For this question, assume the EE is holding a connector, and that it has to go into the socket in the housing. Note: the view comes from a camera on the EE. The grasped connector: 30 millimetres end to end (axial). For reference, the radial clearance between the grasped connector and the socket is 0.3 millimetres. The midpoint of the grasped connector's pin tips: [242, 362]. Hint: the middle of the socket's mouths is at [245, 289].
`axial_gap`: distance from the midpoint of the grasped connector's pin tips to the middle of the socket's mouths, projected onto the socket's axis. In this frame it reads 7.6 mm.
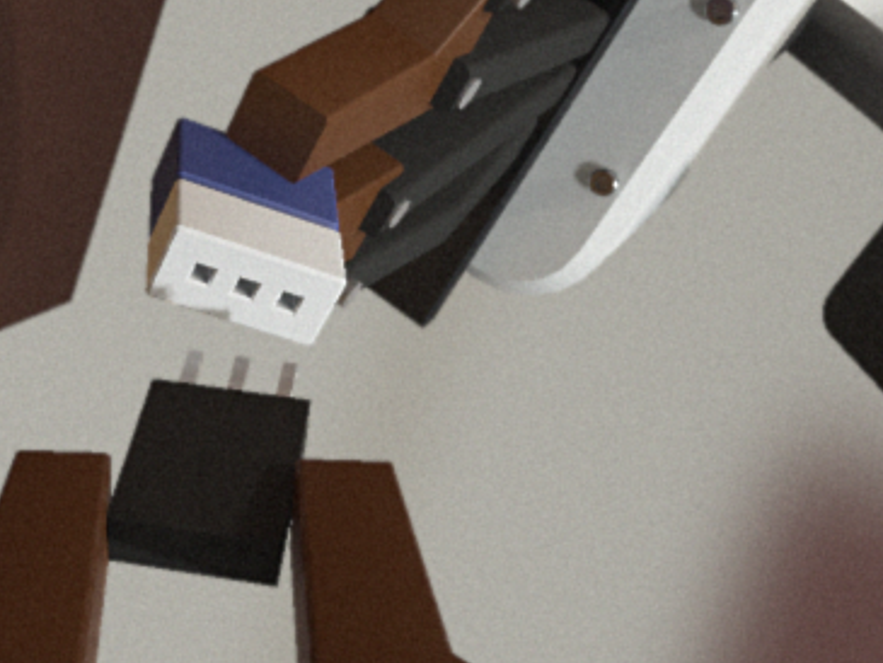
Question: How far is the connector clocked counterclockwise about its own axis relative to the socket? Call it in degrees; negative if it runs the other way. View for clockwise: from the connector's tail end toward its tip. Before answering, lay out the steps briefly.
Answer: Across its tip, its midline runs from [188, 354] to [297, 369]
Matched to the socket, that would run from [192, 340] to [292, 383]
So it's rolled about 20° counterclockwise
So: 20

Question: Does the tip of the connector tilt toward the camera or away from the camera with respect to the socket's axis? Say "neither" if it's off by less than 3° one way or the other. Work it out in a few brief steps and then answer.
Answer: If it were straight, the connector would be seen about 39° from end-on
It's seen about 37° from end-on
Its tail end leans 39 - 37 = 2° toward the camera, so its tip points away from the camera
So: neither

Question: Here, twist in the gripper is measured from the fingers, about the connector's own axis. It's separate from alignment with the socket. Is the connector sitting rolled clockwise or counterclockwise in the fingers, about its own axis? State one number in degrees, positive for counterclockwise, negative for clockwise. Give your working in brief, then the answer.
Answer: Across its tip, its midline runs from [188, 354] to [297, 369]
Square in the fingers, that would run from [188, 355] to [297, 368]
So it's rolled about 1° clockwise
So: -1

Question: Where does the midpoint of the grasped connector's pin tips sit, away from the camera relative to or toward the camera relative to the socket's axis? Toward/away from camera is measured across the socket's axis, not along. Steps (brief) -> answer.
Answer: Tip at [242, 362], socket at [245, 289]
Gap along the axis ≈ 7.6 mm
Pushed straight in, it lands at [241, 319]
Its miss has a component of 29.8 px away from the camera
Scale that way ≈ 7.38 px/mm
Offset = 29.8 / 7.38 = 4.0 mm
So: away

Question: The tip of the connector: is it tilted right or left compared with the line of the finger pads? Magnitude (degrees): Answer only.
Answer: 9° right

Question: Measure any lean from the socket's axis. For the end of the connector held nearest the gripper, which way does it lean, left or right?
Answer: left

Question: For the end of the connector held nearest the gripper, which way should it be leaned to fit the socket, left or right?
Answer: right

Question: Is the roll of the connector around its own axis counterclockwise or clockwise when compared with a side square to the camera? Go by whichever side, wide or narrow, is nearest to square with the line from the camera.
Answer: counterclockwise

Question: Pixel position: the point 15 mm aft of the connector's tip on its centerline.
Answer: [218, 450]

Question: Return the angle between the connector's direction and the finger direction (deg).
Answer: 13

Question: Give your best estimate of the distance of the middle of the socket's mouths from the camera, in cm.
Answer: 16.0 cm

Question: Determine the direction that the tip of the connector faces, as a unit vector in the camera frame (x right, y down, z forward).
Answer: [0.22, -0.64, 0.74]

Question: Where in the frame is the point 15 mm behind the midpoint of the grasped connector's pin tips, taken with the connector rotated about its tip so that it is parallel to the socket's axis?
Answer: [245, 456]

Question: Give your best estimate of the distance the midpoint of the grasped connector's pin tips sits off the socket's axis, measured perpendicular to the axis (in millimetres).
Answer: 4.1
